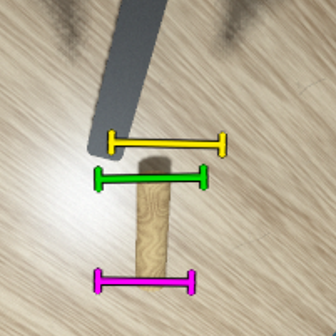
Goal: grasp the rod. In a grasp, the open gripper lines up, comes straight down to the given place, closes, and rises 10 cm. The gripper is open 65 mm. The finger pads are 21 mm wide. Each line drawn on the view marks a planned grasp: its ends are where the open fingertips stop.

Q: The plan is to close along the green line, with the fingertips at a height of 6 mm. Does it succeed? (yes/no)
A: yes
